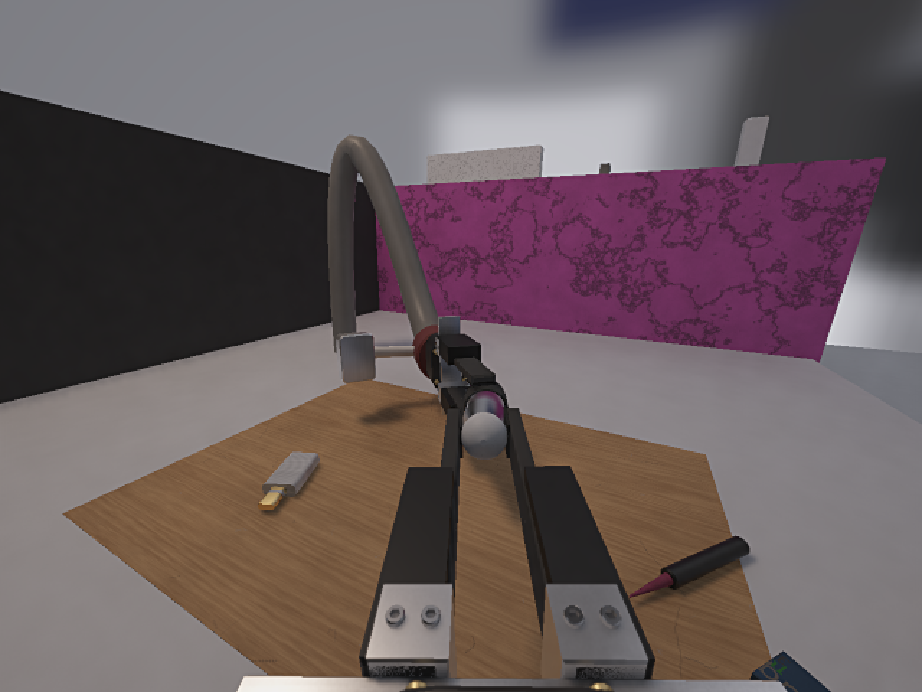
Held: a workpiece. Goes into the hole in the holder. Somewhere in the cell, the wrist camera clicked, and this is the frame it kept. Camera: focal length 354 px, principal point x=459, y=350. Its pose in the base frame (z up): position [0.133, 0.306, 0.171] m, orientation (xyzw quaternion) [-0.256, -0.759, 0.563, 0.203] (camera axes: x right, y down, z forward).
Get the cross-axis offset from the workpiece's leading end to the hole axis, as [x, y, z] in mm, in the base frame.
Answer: [-0.4, 1.2, -9.0]
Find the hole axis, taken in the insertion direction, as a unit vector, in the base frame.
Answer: [-0.66, -0.75, -0.08]
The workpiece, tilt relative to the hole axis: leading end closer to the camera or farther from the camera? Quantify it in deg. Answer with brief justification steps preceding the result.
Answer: If it were straight, the workpiece would be seen about 21° from end-on
It's seen about 12° from end-on
Its rear end leans 21 - 12 = 9° closer to the camera, so its leading end points farther from the camera
=> 9 deg farther
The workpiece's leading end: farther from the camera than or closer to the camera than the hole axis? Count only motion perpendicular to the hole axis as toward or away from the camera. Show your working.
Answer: Leading end at x=485, y=409, hole at x=486, y=410
Gap along the axis ≈ 22.0 mm
Pushed straight in, it lands at x=485, y=398
Its miss has a component of 12.0 px closer to the camera
Scale that way ≈ 1.32 px/mm
Offset = 12.0 / 1.32 = 9.1 mm
=> closer
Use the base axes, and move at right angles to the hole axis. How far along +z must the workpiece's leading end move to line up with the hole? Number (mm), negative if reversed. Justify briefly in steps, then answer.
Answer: Move right ≈ 0.2 mm, along [-0.76, 0.65, 0.10]
Move farther from the camera ≈ 9.1 mm, along [-0.02, 0.12, -0.99]
z: 0.2 × 0.1 + 9.1 × -0.99 = -9.0 mm
=> -9.0
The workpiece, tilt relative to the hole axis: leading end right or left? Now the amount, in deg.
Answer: 1 deg right
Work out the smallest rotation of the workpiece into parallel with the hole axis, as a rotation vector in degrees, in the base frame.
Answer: [-7, 6, 2]
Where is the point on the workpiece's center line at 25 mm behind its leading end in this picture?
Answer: x=485, y=418
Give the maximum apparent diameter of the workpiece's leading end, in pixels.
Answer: 37
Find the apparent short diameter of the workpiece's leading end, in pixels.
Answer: 36
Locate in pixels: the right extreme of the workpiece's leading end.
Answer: x=504, y=408
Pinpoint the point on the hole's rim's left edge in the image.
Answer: x=465, y=411
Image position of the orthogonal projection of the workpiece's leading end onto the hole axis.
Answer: x=486, y=422
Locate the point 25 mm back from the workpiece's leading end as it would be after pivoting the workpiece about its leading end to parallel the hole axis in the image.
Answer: x=486, y=425
